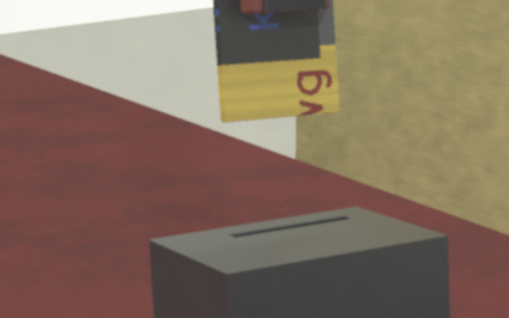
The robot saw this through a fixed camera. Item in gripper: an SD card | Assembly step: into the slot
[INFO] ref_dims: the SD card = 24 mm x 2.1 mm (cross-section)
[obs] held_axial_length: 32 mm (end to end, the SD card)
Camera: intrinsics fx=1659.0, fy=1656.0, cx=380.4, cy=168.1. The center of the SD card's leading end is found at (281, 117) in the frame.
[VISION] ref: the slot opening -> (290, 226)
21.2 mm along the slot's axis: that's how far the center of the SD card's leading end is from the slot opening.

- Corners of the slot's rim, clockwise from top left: (228, 234), (343, 216), (350, 218), (235, 237)
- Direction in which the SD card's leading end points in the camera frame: [0.06, 0.99, 0.09]
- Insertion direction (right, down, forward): [0.03, 0.98, 0.19]
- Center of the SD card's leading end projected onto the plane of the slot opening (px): (286, 227)

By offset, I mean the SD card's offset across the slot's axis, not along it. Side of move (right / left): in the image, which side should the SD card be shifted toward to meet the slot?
Right

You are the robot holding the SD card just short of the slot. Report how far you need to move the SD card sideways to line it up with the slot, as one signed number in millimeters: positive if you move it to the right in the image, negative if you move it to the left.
+0.8 mm

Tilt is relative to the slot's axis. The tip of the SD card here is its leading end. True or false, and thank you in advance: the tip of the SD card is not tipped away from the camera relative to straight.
True

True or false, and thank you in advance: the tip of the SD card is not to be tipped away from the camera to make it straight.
False
